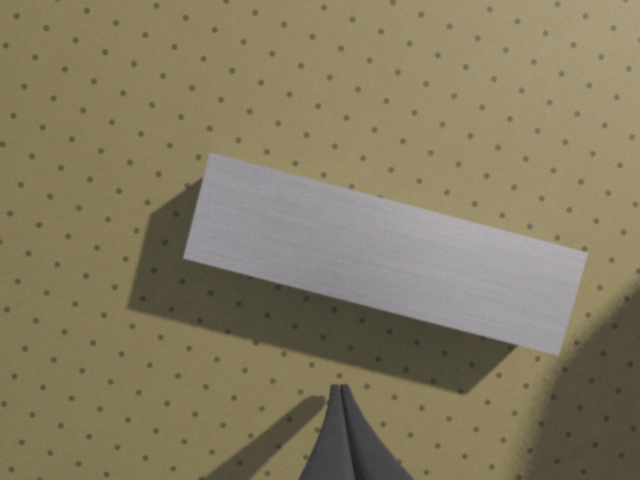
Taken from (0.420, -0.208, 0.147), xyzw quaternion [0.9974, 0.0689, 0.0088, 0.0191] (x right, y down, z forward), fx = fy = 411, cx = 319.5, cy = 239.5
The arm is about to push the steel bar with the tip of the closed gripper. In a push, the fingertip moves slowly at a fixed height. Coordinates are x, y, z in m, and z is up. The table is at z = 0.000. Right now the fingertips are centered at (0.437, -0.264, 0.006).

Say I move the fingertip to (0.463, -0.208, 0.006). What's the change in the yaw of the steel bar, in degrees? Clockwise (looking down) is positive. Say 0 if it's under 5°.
-25
